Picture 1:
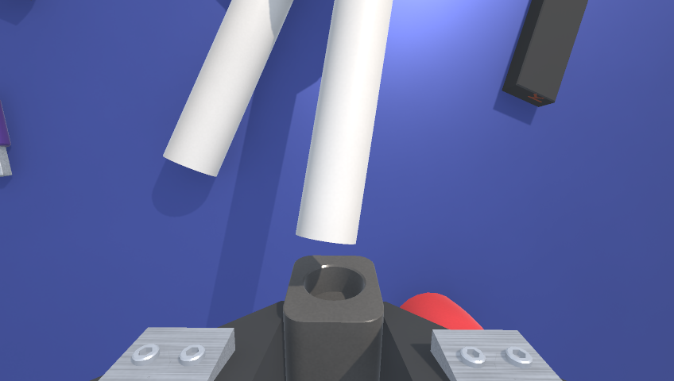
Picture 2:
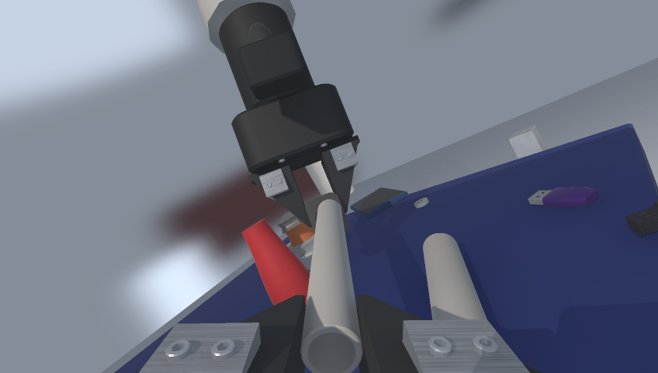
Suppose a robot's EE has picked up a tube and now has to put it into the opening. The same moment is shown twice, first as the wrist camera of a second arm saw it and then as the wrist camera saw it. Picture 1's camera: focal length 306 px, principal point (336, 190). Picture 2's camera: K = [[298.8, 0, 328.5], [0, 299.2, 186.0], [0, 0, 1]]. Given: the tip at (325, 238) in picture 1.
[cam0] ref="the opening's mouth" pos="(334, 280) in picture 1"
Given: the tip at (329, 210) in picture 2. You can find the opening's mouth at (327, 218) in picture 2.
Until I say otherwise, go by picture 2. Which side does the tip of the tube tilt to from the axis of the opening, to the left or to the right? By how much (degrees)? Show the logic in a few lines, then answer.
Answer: Tip at (329, 210)
50 mm back along its center line: (329, 236)
If it were straight, that would be at (331, 202)
The difference has a component of 1.0 px to the left
At about 1.84 px/mm, that's 1.0 / 1.84 = 0.5 mm
Its tail end leans asin(0.5 / 50) = 1° that way, so its tip points to the right
Final answer: Right, 1°

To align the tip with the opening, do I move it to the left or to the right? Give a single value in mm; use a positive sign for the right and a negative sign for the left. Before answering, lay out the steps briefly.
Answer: Tip at (329, 210), opening at (327, 218)
Gap along the axis ≈ 15.5 mm
Pushed straight in, it lands at (329, 212)
Its miss has a component of 1.4 px to the right
Scale that way ≈ 1.32 px/mm
Offset = 1.4 / 1.32 = 1.1 mm
Final answer: -1.1

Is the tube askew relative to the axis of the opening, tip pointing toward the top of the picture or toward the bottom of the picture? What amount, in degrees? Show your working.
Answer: Tip at (329, 210)
50 mm back along its center line: (329, 236)
If it were straight, that would be at (331, 202)
The difference has a component of 34.4 px toward the bottom of the picture
At about 1.85 px/mm, that's 34.4 / 1.85 = 18.6 mm
Its tail end leans asin(18.6 / 50) = 22° that way, so its tip points toward the top of the picture
Final answer: Up, 22°

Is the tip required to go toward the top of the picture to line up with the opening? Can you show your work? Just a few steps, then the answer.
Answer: Tip at (329, 210), opening at (327, 218)
Gap along the axis ≈ 15.5 mm
Pushed straight in, it lands at (329, 212)
Its miss has a component of 5.3 px toward the top of the picture
Scale that way ≈ 1.32 px/mm
Offset = 5.3 / 1.32 = 4.0 mm
Final answer: No
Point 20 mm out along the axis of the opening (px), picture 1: (334, 218)
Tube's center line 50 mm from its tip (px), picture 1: (353, 65)
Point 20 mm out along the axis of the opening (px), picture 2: (328, 215)
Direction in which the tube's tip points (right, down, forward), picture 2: [0.00, -0.21, 0.98]
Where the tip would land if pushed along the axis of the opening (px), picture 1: (325, 287)
